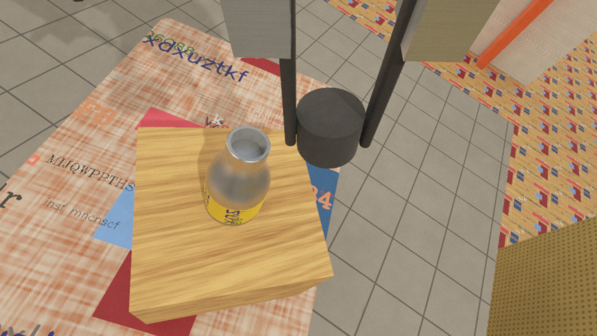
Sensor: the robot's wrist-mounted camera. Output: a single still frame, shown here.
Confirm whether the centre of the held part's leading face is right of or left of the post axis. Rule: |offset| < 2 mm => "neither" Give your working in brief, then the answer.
Lower end at (326, 143), post at (249, 142)
Gap along the axis ≈ 21.9 mm
Pushed straight on, it lands at (310, 167)
Its miss has a component of 66.6 px right
Scale that way ≈ 1.98 px/mm
Offset = 66.6 / 1.98 = 33.6 mm
Final answer: Right

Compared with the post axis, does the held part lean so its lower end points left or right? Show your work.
Lower end at (326, 143)
20 mm back along its center line: (330, 113)
If it were straight, that would be at (345, 115)
The difference has a component of 14.6 px left
At about 2.49 px/mm, that's 14.6 / 2.49 = 5.9 mm
Its top leans asin(5.9 / 20) = 17° that way, so its lower end points right
Final answer: Right

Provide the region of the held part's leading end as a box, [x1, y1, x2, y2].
[296, 121, 356, 168]

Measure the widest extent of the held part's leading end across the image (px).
60 px

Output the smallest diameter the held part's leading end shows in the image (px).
47 px

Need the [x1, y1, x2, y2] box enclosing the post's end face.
[227, 125, 270, 161]

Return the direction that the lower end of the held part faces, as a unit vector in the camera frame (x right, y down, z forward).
[0.00, 0.55, 0.84]

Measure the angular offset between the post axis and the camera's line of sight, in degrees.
36 degrees

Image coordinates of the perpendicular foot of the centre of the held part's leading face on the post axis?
(257, 115)
